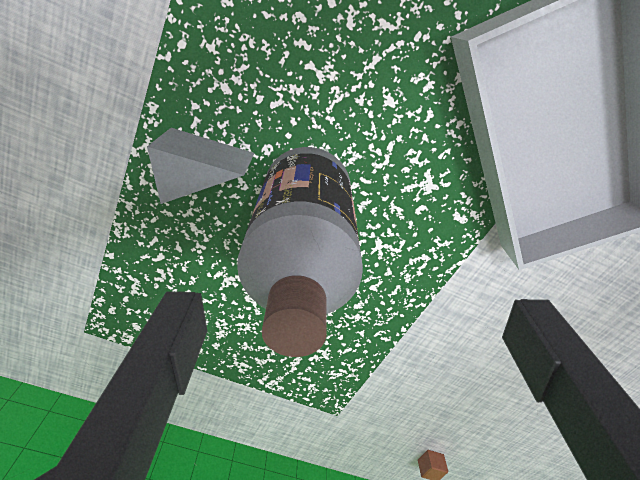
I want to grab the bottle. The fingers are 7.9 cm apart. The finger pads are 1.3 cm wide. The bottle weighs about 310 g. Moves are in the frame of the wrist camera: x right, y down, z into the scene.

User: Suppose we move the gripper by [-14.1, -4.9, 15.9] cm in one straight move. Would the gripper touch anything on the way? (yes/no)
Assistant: yes

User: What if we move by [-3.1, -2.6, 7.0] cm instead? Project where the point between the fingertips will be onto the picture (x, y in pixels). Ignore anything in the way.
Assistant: [271, 225]
